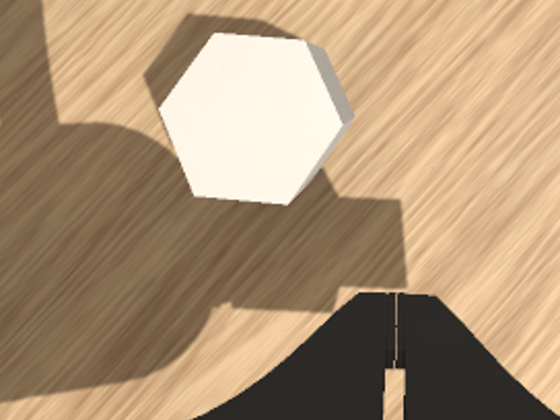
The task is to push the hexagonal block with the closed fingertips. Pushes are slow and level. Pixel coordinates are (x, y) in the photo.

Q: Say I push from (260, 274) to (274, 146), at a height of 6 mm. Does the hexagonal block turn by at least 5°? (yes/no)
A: no
